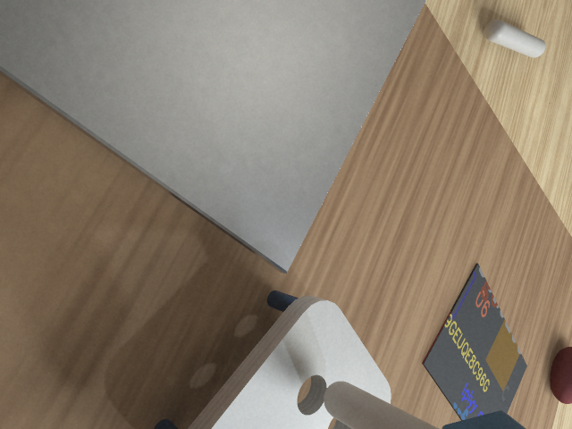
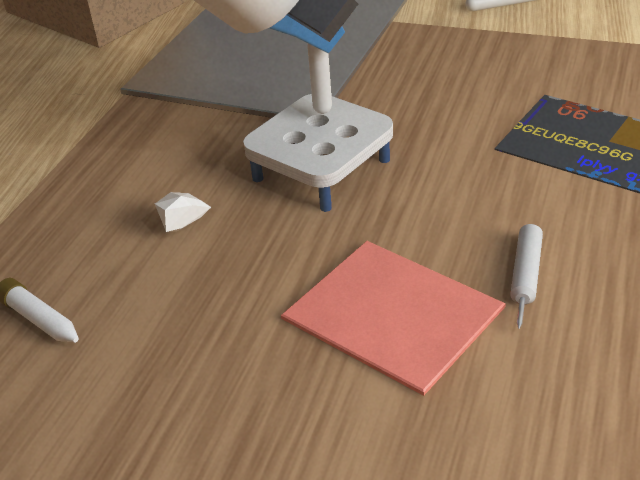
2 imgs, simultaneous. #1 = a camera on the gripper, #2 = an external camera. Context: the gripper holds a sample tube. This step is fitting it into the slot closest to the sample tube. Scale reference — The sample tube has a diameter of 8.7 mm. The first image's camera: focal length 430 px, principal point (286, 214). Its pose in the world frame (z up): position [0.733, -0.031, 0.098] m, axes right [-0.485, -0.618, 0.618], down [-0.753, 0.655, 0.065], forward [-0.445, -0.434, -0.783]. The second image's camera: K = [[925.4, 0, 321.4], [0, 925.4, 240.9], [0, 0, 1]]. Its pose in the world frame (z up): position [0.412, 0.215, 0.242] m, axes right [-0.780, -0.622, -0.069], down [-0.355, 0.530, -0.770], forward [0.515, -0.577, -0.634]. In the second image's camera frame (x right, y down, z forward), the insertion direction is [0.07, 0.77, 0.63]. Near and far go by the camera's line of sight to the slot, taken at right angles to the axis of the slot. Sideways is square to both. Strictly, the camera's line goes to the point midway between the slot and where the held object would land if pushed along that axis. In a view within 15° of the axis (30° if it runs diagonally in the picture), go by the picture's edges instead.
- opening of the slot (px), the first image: (312, 395)
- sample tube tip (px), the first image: (329, 393)
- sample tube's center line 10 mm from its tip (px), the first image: (359, 410)
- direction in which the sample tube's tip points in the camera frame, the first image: [-0.62, -0.06, 0.78]
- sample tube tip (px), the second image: (322, 112)
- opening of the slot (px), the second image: (317, 120)
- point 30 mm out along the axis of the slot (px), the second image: (312, 60)
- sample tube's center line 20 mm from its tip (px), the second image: (319, 72)
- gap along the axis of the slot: 3.2 mm
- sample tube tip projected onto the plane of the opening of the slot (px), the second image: (323, 118)
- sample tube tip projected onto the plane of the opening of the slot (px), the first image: (320, 388)
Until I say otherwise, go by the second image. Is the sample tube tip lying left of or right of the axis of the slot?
right
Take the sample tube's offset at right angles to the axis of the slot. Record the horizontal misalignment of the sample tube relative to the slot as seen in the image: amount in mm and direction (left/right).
2.6 mm right
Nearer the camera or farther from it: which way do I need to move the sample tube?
Nearer the camera.
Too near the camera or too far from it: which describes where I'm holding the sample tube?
Too far from it.
